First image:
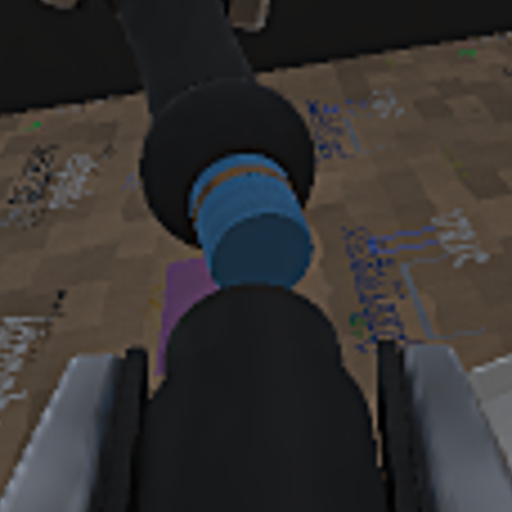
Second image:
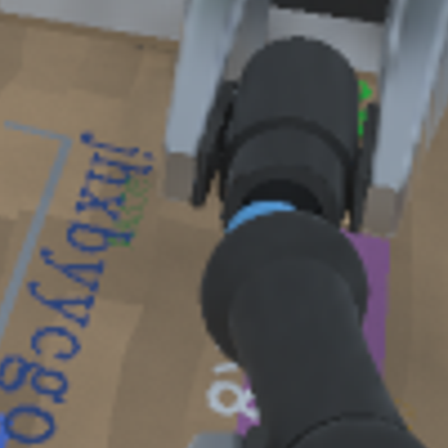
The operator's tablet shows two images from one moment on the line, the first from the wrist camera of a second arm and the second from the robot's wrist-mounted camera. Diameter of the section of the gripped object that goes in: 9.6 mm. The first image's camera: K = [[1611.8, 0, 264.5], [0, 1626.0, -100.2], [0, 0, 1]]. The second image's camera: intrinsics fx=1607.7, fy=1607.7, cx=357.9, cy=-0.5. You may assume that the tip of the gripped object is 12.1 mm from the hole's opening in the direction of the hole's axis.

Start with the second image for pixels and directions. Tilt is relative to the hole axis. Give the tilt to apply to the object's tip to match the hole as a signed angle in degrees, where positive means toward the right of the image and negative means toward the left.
+10°

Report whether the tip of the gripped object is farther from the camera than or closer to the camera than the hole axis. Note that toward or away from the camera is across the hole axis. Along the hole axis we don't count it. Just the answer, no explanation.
closer

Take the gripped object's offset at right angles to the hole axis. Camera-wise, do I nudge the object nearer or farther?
farther

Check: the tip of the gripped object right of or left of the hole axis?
left

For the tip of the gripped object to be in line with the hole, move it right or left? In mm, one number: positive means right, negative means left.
1

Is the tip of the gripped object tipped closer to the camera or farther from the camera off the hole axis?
farther

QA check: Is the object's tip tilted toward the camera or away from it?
The tip is tilted 6° away from the camera.
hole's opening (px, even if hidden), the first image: (253, 360)
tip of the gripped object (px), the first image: (262, 257)
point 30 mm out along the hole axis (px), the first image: (243, 193)
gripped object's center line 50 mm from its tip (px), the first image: (171, 10)
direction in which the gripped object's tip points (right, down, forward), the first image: [0.21, 0.37, -0.90]
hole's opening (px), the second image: (281, 218)
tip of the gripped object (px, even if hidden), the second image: (266, 240)
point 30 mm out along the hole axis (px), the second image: (263, 342)
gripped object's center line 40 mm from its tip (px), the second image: (320, 401)
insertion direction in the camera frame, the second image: [0.01, -0.29, 0.96]
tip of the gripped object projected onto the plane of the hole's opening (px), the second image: (273, 196)
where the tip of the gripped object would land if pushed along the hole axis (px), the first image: (267, 331)
